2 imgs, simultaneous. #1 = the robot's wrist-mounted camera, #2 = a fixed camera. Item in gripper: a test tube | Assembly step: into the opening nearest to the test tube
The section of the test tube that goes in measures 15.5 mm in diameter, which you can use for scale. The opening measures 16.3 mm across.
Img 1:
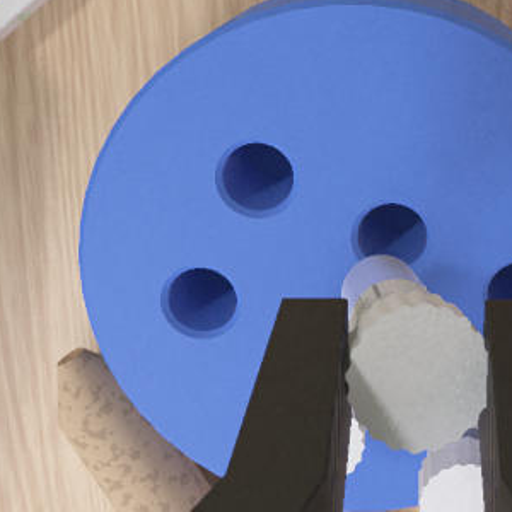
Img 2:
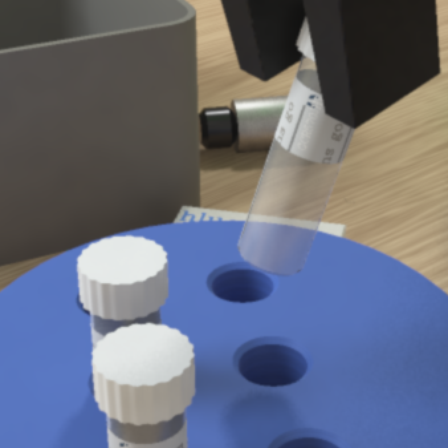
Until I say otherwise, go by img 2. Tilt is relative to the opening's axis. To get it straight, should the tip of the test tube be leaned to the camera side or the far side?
Lean it 3.7° to the far side.

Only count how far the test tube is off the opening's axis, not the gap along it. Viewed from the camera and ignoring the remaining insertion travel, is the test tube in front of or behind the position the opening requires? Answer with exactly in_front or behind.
behind

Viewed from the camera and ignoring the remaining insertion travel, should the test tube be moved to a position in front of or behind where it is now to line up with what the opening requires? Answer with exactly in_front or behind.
in_front

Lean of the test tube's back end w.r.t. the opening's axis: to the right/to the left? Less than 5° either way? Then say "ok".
right
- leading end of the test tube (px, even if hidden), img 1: (380, 293)
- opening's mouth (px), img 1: (392, 238)
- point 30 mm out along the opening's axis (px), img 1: (387, 298)
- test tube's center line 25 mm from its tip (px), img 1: (393, 321)
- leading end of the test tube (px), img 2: (269, 258)
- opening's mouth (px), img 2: (272, 360)
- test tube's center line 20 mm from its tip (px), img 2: (297, 181)
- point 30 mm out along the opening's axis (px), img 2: (273, 251)
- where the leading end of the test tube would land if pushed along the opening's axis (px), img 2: (268, 357)
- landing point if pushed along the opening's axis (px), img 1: (385, 238)

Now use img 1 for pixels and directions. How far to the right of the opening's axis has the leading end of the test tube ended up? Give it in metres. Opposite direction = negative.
-0.0014
